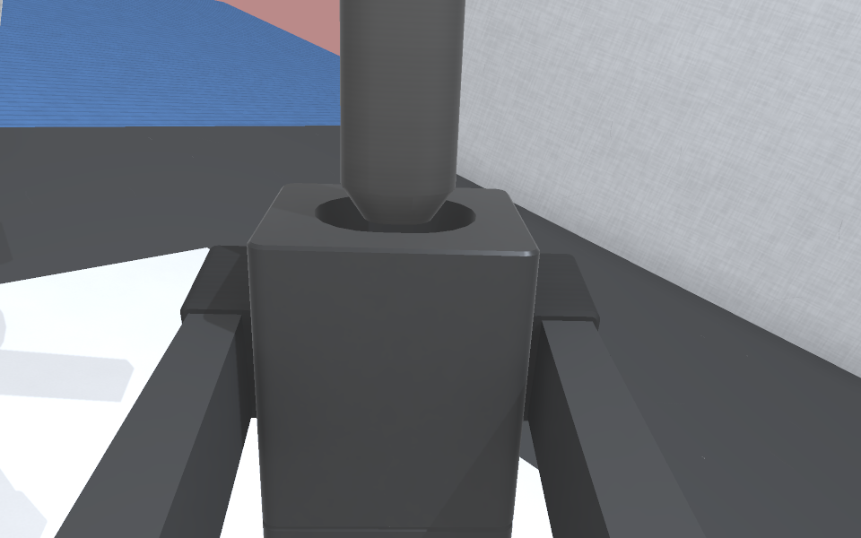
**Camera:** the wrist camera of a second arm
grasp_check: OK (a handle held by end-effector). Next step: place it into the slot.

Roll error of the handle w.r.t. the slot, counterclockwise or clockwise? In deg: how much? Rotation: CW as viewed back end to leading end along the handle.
0.0°
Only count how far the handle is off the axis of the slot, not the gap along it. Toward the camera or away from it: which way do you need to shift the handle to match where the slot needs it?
Away
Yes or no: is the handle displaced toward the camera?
Yes
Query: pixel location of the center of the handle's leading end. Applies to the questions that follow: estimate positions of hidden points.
(397,217)
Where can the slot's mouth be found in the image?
(395,212)
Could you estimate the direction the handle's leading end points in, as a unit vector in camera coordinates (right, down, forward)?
[-0.04, 0.93, 0.36]
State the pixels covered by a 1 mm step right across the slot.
8.2
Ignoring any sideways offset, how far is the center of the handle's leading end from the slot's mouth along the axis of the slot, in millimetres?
0 mm
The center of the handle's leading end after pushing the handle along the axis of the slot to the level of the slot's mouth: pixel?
(397,218)
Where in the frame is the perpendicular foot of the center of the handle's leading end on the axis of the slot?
(395,211)
